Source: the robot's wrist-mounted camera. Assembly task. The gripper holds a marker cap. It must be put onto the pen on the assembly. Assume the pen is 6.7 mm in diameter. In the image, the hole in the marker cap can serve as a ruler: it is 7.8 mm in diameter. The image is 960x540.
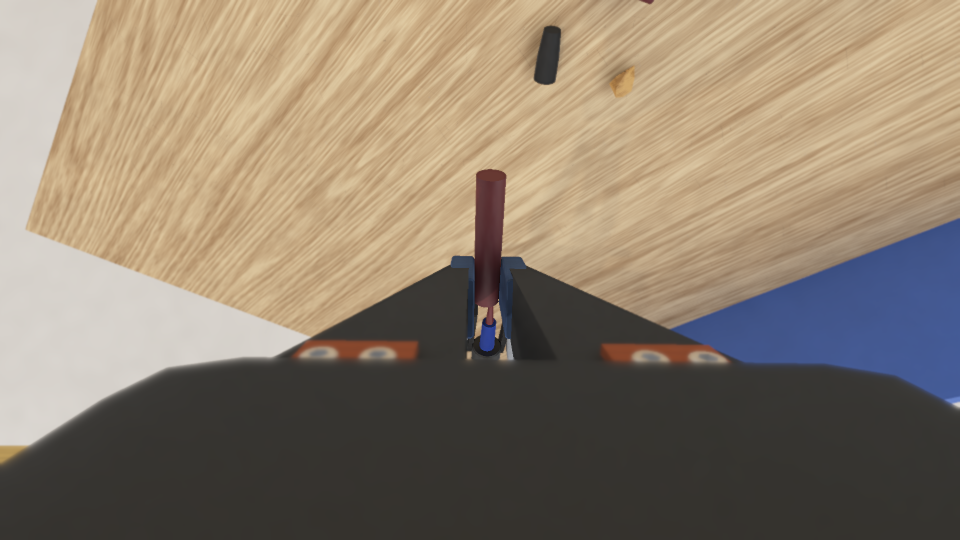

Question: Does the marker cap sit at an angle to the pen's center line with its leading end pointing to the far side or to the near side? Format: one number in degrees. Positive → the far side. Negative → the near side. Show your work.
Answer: If it were straight, the marker cap would be seen about 42° from end-on
It's seen about 51° from end-on
Its tail end leans 51 - 42 = 9° to the far side, so its leading end points to the near side
Answer: -9

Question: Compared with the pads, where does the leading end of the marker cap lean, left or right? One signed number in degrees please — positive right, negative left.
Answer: 0

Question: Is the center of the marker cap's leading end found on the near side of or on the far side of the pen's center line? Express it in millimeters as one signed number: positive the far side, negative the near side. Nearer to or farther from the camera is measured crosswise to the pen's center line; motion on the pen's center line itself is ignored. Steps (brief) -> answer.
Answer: Leading end at (486, 300), pen at (491, 304)
Gap along the axis ≈ 2.9 mm
Pushed straight on, it lands at (485, 304)
Its miss has a component of 0.5 px to the near side
Scale that way ≈ 1.84 px/mm
Offset = 0.5 / 1.84 = 0.3 mm
Answer: -0.3

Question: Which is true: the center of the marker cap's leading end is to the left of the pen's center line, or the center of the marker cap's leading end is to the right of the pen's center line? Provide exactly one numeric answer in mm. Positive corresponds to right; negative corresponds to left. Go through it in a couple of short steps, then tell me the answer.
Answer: Leading end at (486, 300), pen at (491, 304)
Gap along the axis ≈ 2.9 mm
Pushed straight on, it lands at (485, 304)
Its miss has a component of 5.5 px left
Scale that way ≈ 2.45 px/mm
Offset = 5.5 / 2.45 = 2.2 mm
Answer: -2.2

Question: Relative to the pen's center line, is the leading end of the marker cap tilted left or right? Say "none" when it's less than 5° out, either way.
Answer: none

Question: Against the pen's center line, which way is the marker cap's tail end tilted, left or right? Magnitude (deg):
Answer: 2° left

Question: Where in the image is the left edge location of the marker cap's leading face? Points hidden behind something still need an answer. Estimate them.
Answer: (473, 299)

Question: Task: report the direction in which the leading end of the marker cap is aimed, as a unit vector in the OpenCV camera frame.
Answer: [-0.02, 0.82, 0.58]

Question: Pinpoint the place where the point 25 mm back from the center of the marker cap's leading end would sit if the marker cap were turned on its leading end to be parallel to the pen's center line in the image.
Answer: (490, 254)
